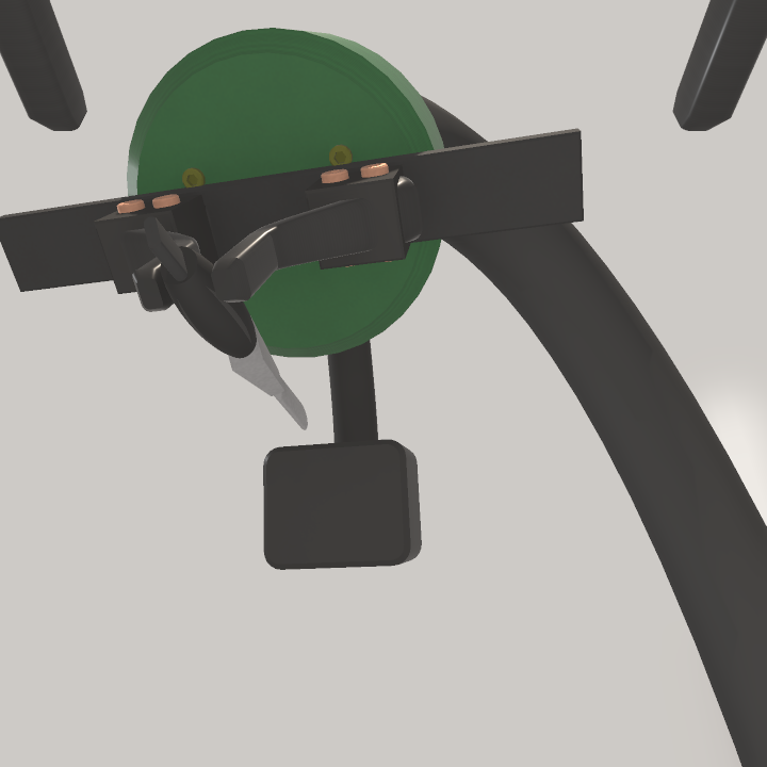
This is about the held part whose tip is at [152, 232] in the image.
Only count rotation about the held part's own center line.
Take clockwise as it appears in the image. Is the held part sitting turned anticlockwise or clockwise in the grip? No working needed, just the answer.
Anticlockwise
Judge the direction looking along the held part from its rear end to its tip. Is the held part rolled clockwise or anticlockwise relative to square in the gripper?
Clockwise
